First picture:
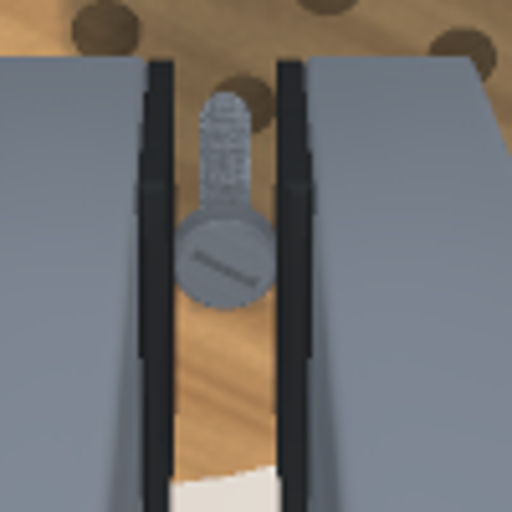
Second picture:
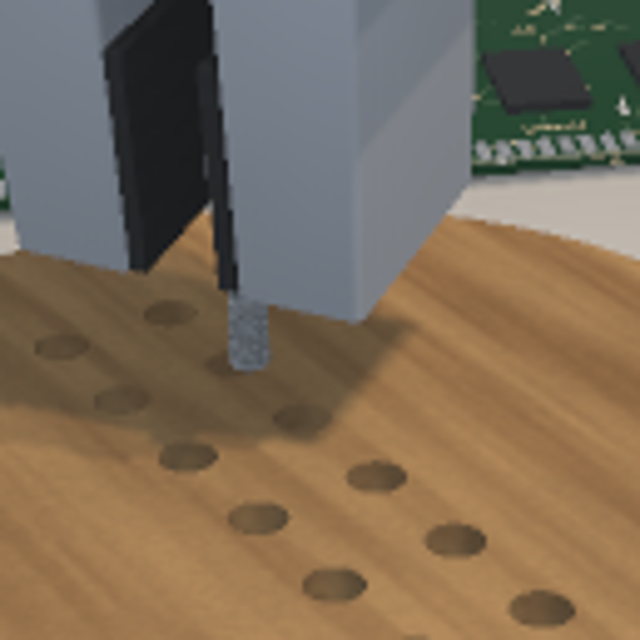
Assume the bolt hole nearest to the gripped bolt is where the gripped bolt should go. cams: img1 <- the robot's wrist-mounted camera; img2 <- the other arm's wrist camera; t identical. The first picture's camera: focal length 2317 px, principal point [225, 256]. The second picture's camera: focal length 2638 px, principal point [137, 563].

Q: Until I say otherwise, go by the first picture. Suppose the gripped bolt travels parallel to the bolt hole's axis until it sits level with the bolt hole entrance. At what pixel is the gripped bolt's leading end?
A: [225, 112]

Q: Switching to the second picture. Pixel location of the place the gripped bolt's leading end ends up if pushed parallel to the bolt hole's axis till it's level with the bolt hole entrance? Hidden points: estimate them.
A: [249, 364]

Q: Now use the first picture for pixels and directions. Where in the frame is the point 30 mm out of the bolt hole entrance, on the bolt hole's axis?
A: [246, 402]

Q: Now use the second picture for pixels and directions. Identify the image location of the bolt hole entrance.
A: [234, 363]

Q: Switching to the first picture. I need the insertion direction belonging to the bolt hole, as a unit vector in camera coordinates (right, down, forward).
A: [0.00, -0.54, 0.84]

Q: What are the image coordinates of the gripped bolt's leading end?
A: [225, 113]

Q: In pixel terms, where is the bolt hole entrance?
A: [242, 105]

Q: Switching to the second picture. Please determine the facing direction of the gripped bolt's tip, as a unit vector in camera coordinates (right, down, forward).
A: [0.05, 0.83, 0.55]

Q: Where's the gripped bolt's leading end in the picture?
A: [249, 362]

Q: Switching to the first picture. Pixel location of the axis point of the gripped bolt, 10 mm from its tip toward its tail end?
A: [225, 200]

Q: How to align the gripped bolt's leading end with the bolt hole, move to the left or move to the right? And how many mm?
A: 1.1 mm right

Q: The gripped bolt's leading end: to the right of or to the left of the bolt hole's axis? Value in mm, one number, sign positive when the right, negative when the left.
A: -1.1
